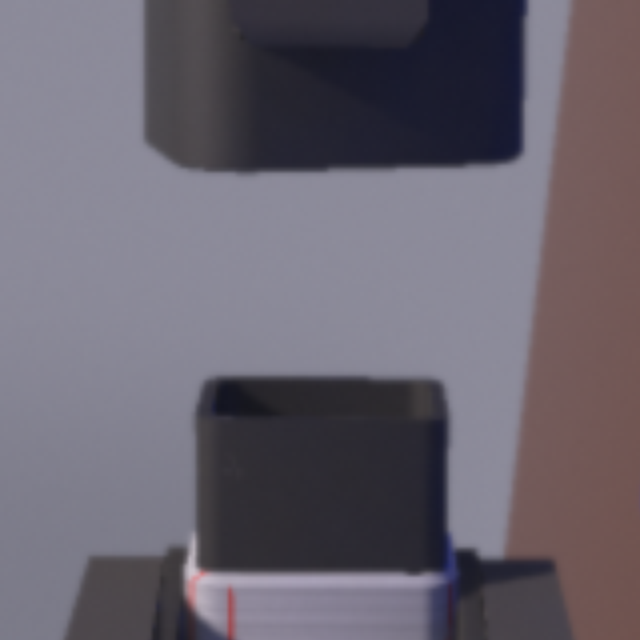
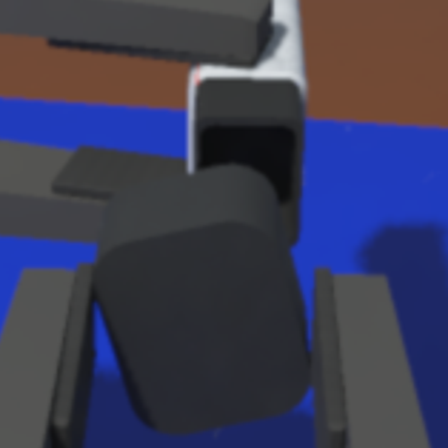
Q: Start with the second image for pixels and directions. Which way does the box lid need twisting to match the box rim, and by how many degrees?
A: Clockwise, 15°
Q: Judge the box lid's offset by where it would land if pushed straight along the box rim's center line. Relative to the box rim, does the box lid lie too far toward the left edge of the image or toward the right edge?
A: It lies too far toward the left edge.
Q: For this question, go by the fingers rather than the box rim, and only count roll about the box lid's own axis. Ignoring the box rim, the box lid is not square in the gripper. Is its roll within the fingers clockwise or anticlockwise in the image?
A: Anticlockwise
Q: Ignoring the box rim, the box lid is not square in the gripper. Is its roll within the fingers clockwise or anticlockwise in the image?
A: Anticlockwise
